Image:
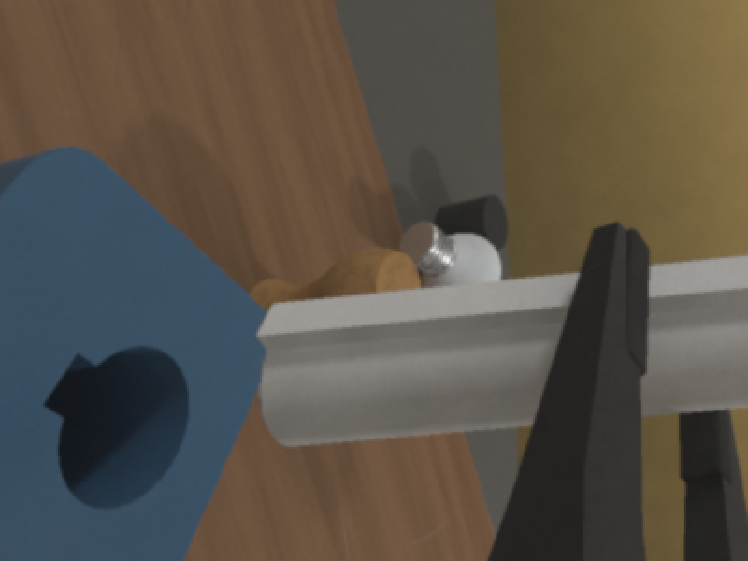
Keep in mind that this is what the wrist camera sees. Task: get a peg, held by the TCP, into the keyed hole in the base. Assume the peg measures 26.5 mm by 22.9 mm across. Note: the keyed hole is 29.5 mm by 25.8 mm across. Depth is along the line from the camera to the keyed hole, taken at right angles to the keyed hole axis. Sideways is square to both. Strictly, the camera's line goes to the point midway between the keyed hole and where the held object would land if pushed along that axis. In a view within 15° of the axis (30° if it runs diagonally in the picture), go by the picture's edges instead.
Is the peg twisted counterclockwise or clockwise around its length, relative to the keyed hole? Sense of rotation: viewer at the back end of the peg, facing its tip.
clockwise

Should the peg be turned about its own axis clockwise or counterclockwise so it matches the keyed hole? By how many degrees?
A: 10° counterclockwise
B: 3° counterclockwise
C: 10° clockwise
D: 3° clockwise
B

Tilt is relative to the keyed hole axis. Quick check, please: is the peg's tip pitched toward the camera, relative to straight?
Yes

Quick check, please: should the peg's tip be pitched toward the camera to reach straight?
No

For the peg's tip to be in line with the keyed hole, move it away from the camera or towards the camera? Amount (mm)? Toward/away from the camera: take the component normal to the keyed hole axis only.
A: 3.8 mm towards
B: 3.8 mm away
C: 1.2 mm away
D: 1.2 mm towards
D

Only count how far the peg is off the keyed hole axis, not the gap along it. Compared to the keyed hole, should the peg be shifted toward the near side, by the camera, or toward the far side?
Toward the near side, 1.2 mm.

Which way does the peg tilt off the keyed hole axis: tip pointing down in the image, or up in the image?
up

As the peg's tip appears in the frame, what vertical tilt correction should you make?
Tip tilted down

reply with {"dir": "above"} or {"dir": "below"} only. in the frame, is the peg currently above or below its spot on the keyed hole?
{"dir": "above"}

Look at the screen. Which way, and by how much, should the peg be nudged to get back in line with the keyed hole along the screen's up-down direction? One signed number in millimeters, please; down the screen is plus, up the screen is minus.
+3.5 mm

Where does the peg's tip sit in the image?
(297, 371)

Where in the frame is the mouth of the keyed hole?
(129, 423)

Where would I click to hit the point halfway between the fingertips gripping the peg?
(665, 304)

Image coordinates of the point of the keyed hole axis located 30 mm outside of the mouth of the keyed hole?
(275, 397)

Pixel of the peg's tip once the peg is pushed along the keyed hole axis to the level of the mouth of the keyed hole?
(137, 401)

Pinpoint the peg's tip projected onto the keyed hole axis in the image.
(292, 394)
